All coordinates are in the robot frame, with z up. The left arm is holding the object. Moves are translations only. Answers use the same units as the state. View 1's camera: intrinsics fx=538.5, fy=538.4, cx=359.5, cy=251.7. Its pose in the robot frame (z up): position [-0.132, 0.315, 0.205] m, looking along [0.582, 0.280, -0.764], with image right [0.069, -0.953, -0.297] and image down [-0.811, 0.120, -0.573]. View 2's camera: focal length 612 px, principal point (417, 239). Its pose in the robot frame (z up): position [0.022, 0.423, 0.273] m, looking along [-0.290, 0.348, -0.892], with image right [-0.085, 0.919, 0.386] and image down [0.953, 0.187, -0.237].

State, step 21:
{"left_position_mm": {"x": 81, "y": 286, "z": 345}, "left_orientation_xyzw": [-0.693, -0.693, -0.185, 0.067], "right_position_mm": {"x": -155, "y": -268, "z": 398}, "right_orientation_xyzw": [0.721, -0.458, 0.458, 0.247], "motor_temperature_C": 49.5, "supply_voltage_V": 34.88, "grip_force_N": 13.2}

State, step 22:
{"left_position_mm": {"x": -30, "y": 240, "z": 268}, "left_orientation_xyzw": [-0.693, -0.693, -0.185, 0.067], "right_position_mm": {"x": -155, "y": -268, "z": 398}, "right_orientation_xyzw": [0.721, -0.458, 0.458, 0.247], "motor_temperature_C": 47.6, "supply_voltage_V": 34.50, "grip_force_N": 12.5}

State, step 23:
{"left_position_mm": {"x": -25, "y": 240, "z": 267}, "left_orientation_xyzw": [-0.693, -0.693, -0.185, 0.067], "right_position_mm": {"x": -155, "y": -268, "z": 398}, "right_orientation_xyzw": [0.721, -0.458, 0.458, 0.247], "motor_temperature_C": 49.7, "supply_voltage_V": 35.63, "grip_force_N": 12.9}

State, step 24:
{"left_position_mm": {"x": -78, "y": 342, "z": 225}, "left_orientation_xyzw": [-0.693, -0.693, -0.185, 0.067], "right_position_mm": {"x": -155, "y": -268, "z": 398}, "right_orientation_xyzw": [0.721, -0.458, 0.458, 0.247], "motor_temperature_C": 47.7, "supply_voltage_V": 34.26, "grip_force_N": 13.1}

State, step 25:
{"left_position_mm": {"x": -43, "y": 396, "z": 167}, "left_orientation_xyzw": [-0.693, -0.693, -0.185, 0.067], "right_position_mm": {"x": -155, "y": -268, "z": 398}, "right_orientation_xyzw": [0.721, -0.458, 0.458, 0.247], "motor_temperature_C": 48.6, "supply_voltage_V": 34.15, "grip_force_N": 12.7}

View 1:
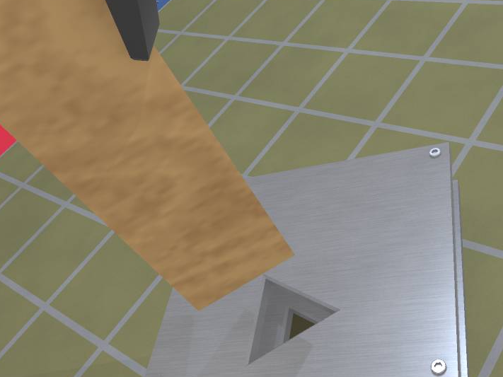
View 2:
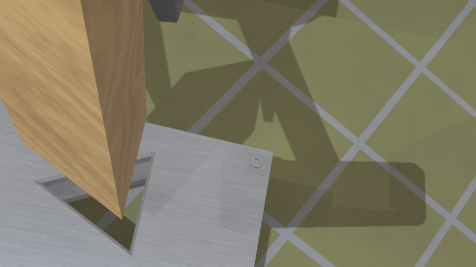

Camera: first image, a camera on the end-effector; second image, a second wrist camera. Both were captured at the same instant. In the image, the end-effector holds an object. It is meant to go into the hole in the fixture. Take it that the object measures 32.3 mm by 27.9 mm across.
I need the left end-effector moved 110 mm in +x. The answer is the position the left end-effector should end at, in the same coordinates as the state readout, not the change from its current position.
{"x": 67, "y": 396, "z": 167}
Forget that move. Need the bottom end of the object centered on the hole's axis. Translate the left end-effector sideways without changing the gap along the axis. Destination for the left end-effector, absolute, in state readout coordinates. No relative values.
{"x": -43, "y": 397, "z": 167}
